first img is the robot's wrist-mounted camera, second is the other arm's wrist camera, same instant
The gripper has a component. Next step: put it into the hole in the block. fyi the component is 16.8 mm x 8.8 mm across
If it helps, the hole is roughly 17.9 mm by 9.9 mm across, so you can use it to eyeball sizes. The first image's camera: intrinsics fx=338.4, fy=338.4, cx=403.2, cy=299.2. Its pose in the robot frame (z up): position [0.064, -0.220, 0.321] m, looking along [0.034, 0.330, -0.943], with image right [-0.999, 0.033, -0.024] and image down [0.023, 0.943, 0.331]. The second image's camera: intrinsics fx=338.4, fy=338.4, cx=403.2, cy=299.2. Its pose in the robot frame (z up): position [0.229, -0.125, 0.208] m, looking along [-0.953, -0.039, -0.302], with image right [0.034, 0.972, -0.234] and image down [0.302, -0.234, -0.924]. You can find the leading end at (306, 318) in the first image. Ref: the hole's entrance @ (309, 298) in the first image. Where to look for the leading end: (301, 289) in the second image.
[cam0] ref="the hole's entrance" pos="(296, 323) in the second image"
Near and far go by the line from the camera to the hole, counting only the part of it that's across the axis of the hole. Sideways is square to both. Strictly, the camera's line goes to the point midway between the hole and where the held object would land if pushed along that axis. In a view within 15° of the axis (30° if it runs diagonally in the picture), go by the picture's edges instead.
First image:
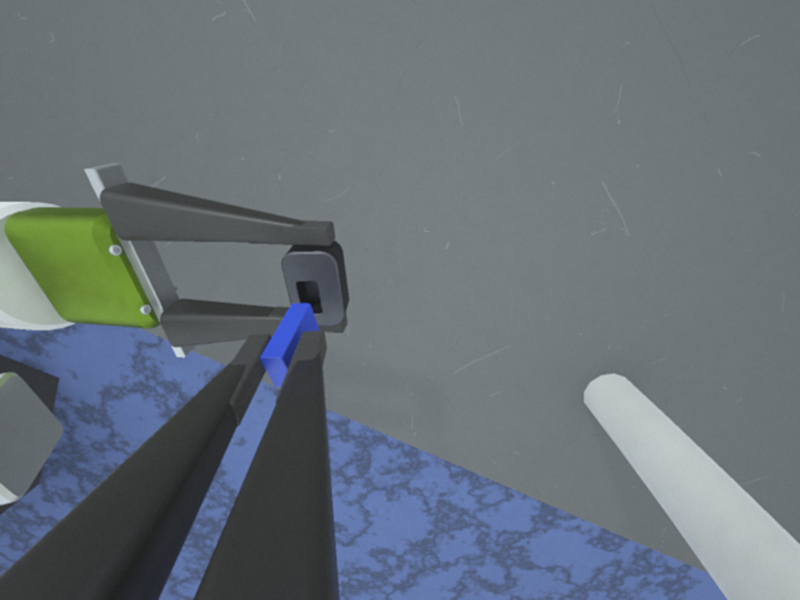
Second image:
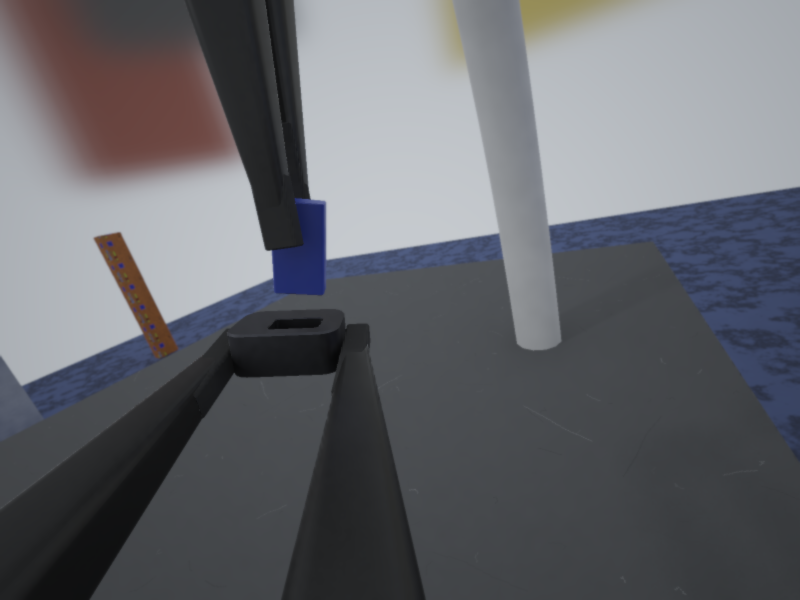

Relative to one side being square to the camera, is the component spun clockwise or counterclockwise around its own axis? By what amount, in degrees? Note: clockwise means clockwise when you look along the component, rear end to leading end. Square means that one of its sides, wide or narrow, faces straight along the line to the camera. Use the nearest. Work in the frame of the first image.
counterclockwise, 36 deg
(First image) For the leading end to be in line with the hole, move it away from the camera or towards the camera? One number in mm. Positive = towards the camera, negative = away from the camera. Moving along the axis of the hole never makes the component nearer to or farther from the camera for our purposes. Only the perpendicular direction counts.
2
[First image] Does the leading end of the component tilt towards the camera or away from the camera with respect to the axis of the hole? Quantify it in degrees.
towards, 9 deg
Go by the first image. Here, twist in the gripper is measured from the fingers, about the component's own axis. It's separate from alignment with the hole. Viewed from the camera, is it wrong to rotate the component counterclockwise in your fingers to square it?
Yes
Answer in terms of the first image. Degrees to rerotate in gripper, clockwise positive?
+5°
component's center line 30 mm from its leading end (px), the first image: (278, 371)
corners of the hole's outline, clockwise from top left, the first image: (294, 281), (316, 281), (322, 314), (302, 314)
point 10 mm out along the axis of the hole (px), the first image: (303, 310)
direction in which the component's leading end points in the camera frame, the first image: [0.11, -0.62, 0.78]
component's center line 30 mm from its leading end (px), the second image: (298, 203)
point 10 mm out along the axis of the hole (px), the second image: (292, 296)
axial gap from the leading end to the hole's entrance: 12 mm
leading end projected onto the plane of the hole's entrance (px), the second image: (304, 321)
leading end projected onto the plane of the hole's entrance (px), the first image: (312, 303)
